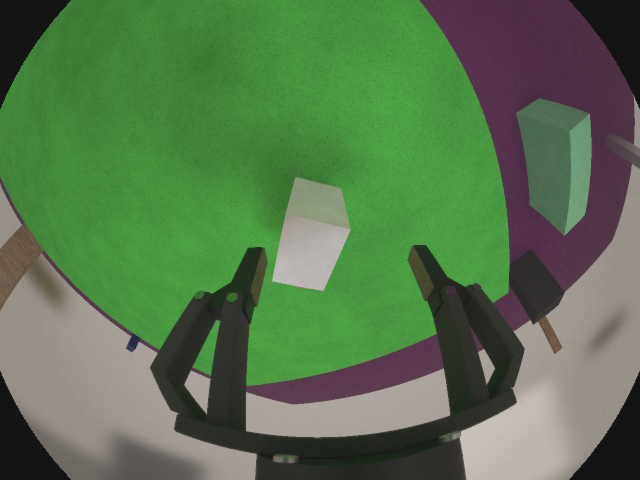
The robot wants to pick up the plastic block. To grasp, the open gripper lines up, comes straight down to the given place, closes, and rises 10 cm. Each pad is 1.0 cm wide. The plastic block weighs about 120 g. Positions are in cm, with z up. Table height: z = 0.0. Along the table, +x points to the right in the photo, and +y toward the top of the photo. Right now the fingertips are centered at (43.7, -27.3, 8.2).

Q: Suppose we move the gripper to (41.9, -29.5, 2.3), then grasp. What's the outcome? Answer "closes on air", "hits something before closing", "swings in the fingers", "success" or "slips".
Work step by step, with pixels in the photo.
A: Open fingertips: (262, 226) and (356, 225)
Their height above the table: 2.3 cm
Way in: clear.
The fingers overlap it by 3.8 cm from their tips.
Width at the pads: 4.2 cm
Once gripped, the pads press on it about 15° from head-on.
Weight: about 120 g
Center of mass: (308, 231), 0.1 cm horizontally from the middle of where it's gripped
The pads can hold that.
Answer: success

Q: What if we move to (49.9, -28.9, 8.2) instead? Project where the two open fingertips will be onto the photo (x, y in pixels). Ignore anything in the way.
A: (379, 275) and (479, 268)

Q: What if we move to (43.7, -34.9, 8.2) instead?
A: (284, 328) and (381, 325)

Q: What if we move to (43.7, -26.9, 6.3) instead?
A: (271, 225) and (400, 224)

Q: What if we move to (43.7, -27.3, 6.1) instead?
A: (273, 230) and (397, 229)

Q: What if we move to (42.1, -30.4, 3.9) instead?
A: (262, 247) and (360, 246)

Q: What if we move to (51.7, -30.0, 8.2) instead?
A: (405, 286) and (490, 276)

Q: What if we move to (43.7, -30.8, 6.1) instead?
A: (280, 272) and (387, 270)

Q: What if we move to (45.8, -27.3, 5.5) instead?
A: (308, 225) and (423, 224)
